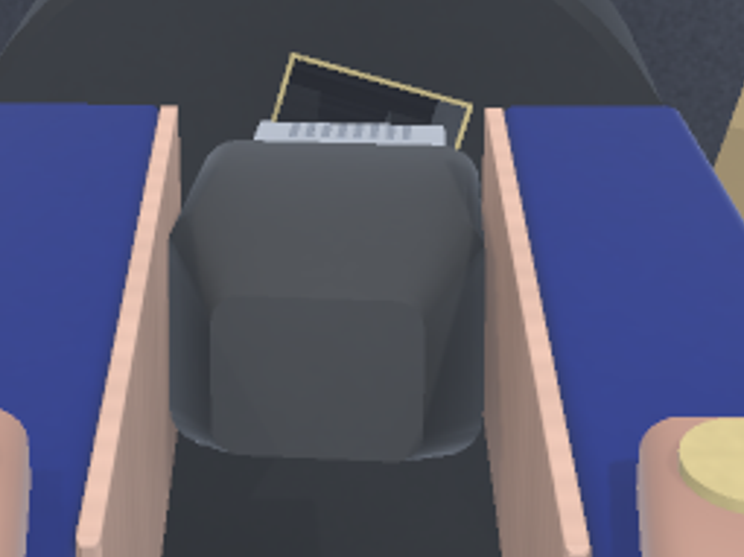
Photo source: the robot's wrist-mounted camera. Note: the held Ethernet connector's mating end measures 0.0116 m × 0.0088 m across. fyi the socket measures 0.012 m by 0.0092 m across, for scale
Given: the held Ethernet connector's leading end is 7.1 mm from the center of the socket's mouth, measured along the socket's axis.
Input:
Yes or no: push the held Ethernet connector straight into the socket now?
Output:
No. Swing the held Ethernet connector's back end 7° further from the camera, pivoting on its tip. Turn it 16° clockwise, as seen from its back end. Shift the held Ethernet connector 0.9 mm to the right. Then slide it straight in.
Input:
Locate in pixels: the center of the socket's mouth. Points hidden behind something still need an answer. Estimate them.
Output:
[366, 129]
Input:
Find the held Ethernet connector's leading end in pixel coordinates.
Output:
[351, 173]
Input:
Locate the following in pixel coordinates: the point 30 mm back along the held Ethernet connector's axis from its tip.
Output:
[323, 340]
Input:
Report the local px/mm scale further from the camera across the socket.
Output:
14.0
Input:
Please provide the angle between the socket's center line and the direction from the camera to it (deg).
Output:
21°
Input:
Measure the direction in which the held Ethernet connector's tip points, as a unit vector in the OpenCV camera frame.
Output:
[0.11, -0.12, 0.99]
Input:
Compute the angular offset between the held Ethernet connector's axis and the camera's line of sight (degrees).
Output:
15°
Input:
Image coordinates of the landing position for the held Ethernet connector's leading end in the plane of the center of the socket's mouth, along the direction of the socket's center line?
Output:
[353, 133]
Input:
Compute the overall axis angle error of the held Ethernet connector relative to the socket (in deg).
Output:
7°
